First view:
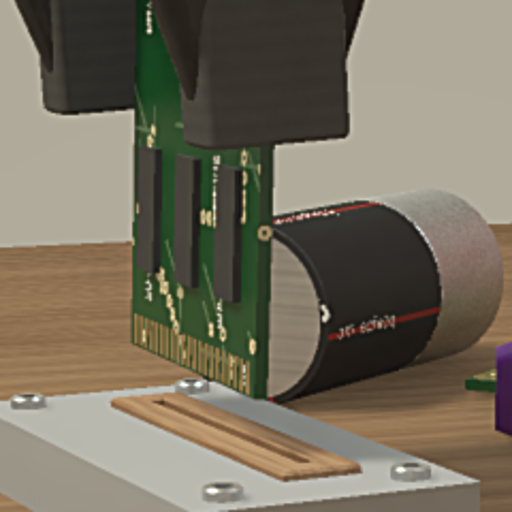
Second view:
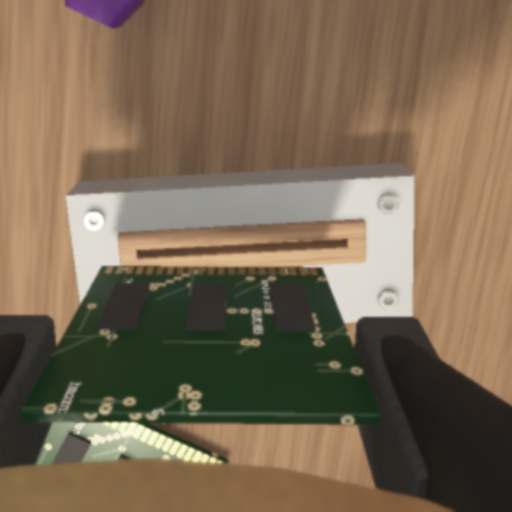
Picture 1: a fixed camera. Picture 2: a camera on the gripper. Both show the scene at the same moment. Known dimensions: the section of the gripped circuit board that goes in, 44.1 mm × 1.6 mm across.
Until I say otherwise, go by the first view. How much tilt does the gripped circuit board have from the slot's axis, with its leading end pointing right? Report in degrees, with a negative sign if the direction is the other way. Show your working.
Leading end at (195, 370)
20 mm back along its center line: (198, 196)
If it were straight, that would be at (190, 196)
The difference has a component of 8.6 px right
At about 8.74 px/mm, that's 8.6 / 8.74 = 1.0 mm
Its tail end leans asin(1.0 / 20) = 3° that way, so its leading end points left
Answer: -3
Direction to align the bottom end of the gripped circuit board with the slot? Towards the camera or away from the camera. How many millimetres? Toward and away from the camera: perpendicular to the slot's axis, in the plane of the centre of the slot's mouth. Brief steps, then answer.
The first view: leading end at (195, 370), slot at (228, 428)
The second view: leading end at (211, 269), slot at (242, 249)
Let g be the gap along the axis, d the offset away from the first view's camera, and s the offset to the right in the first view
s ≈ -3.6 mm
In the first view it looks 6.8 mm out along the axis: 0.98 g + 0.18 d = 6.8
In the second view it looks -6.2 mm across the axis (right is positive): -0.93 d + 0.37 s = -6.2
Solving: g = 6.0 mm, d = 5.2 mm
Answer: Towards, 5.2 mm
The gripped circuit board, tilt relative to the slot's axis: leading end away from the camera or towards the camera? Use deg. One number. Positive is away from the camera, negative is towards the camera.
-1
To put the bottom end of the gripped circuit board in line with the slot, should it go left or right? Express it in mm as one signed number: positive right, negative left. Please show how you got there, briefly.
Leading end at (195, 370), slot at (228, 428)
Gap along the axis ≈ 5.9 mm
Pushed straight in, it lands at (196, 420)
Its miss has a component of 31.1 px left
Scale that way ≈ 8.6 px/mm
Offset = 31.1 / 8.6 = 3.6 mm
Answer: +3.6
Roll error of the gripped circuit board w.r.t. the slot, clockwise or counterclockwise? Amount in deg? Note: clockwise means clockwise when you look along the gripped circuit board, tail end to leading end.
Clockwise, 4 degrees
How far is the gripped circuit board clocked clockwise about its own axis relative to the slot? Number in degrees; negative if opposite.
+4
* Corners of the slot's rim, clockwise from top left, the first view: (149, 399), (163, 398), (316, 461), (300, 462)
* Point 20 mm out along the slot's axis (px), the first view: (223, 253)
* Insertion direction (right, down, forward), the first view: [0.01, 0.95, 0.30]
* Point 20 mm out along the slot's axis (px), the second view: (244, 298)
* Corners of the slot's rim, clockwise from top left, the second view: (136, 250), (348, 239), (348, 247), (137, 258)
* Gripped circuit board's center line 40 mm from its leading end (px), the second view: (201, 400)
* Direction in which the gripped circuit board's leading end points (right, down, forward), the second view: [0.01, -0.17, 0.98]
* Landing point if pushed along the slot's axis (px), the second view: (212, 256)
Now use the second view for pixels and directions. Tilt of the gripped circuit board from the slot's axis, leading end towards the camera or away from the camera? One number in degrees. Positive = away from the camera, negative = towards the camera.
+3
